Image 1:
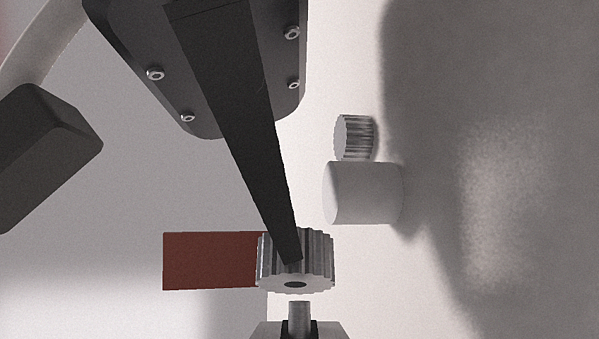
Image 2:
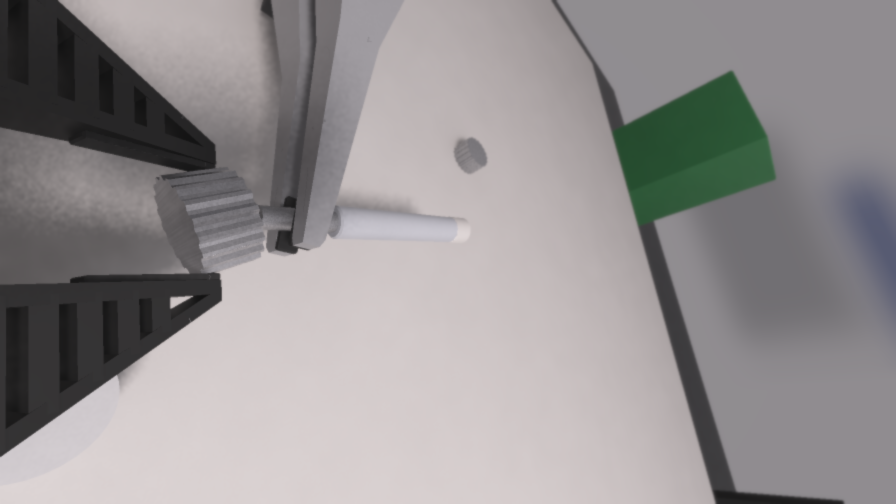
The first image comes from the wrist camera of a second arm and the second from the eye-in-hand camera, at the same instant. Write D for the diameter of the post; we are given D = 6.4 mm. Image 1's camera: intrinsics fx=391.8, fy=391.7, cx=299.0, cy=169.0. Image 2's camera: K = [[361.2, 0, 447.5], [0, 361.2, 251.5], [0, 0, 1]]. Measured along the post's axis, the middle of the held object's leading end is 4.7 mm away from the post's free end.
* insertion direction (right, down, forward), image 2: [0.67, 0.00, 0.74]
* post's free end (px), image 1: [299, 301]
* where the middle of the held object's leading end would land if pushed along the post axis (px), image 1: [295, 301]
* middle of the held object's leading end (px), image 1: [295, 284]
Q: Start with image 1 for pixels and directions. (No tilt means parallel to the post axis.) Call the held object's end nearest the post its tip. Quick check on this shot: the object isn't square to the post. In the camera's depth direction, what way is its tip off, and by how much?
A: Toward the camera, 18°
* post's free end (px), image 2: [257, 217]
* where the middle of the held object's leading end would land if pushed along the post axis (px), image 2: [259, 216]
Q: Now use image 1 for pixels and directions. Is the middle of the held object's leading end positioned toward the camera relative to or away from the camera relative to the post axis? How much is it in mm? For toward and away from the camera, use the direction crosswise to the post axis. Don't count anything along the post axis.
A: 0.0 mm
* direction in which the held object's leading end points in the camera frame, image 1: [0.00, 0.85, -0.53]
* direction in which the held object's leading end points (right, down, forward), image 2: [0.61, -0.31, 0.73]
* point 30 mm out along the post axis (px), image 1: [299, 198]
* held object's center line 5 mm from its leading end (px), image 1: [295, 267]
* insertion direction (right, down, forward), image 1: [0.00, 0.97, -0.24]
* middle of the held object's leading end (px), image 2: [239, 214]
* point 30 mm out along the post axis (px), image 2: [96, 206]
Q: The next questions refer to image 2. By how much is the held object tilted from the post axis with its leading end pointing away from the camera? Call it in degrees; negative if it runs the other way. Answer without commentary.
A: 4
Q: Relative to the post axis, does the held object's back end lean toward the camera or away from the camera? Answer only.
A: toward
